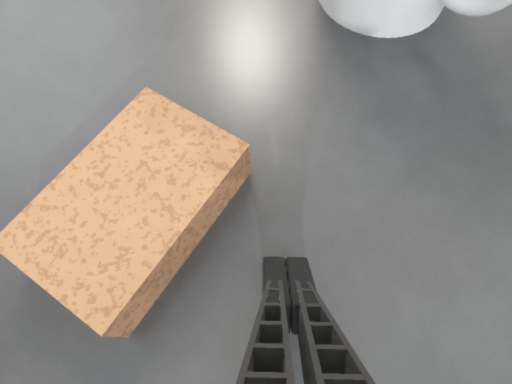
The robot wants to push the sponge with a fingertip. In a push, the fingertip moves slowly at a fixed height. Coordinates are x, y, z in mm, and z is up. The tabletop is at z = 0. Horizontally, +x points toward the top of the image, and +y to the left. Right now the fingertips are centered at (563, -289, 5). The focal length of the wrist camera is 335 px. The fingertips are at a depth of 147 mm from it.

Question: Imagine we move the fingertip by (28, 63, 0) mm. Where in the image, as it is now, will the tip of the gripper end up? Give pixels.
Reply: (150, 210)

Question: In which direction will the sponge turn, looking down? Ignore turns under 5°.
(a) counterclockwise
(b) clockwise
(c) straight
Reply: c

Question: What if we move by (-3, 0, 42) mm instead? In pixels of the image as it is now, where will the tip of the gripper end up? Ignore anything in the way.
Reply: (293, 253)
